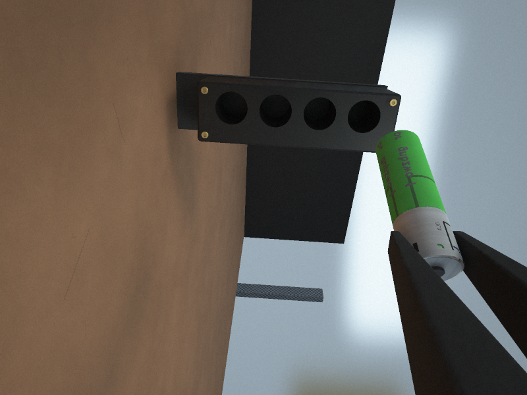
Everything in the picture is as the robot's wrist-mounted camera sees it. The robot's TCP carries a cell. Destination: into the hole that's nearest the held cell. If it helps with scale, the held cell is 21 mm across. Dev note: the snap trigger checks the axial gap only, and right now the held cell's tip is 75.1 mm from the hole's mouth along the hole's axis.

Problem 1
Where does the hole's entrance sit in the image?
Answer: (364, 116)
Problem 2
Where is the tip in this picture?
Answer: (397, 146)
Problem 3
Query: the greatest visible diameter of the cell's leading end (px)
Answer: 45 px
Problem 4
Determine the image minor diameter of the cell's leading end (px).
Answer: 31 px
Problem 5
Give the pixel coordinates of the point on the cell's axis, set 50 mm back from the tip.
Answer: (421, 227)
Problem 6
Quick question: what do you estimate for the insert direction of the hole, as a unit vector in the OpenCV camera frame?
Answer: [0.03, -0.40, 0.92]
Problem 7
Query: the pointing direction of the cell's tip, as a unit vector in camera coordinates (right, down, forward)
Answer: [0.05, -0.75, 0.65]
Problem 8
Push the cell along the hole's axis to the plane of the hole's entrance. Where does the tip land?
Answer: (363, 117)
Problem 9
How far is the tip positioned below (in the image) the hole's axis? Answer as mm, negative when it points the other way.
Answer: 0
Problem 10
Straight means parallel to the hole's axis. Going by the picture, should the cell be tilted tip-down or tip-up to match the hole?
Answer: tip-down
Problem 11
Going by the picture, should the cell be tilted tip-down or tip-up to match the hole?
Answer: tip-down
